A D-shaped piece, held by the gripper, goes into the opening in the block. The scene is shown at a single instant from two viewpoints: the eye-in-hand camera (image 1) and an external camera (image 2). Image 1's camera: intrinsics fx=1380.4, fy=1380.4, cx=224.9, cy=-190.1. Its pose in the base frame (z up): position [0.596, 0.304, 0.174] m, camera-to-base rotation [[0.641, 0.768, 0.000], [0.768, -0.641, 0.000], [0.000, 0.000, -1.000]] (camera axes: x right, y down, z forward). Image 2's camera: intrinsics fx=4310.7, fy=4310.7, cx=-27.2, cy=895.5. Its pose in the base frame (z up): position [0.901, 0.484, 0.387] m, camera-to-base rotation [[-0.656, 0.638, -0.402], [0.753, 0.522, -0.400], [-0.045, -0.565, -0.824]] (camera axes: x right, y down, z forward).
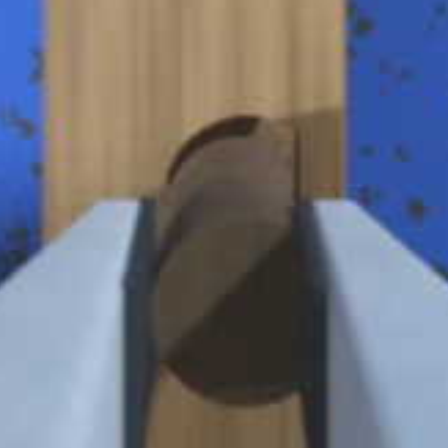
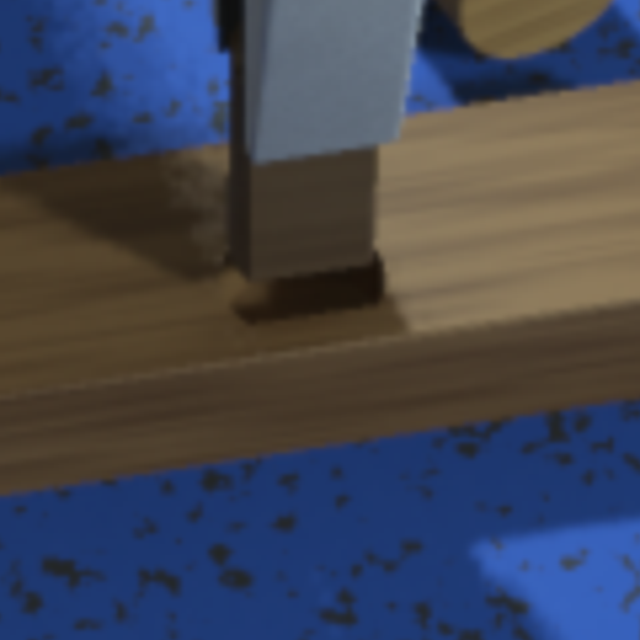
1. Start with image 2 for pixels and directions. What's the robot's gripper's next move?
It's lined up and straight, so guide it straight in.
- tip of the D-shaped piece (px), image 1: [240, 213]
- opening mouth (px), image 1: [247, 199]
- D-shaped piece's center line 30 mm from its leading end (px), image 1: [245, 312]
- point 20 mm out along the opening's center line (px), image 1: [250, 256]
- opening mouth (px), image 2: [302, 277]
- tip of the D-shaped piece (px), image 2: [300, 243]
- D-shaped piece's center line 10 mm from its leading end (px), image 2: [302, 181]
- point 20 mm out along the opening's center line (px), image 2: [306, 154]
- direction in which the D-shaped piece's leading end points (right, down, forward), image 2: [0.04, 0.56, 0.82]
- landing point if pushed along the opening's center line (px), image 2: [300, 272]
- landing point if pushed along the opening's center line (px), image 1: [240, 200]

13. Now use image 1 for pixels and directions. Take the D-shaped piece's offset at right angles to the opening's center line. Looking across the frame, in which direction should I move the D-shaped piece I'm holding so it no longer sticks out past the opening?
To the right.

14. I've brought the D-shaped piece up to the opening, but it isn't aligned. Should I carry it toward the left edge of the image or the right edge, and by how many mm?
The right edge, 1 mm
